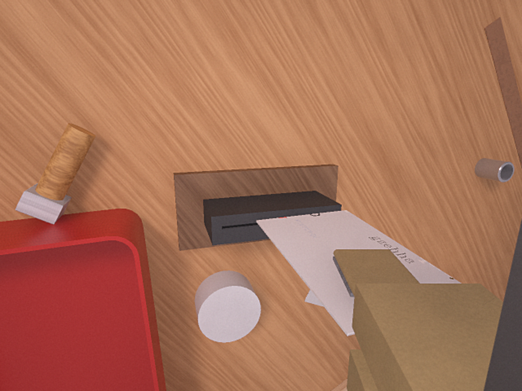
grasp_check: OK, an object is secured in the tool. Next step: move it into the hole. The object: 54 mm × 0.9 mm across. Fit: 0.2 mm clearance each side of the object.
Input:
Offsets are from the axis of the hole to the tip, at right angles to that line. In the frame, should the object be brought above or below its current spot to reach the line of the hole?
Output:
Below

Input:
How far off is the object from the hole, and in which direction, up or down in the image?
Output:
13 mm up

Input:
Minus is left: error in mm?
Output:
13 mm

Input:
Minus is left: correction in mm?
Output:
-13 mm

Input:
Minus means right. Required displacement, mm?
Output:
13 mm

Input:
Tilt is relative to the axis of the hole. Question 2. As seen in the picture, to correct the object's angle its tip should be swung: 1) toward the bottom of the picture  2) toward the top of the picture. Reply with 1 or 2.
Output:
1

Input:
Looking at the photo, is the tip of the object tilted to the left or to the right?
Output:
To the left.

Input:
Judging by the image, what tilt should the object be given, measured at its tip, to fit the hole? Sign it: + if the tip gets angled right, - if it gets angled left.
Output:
2°
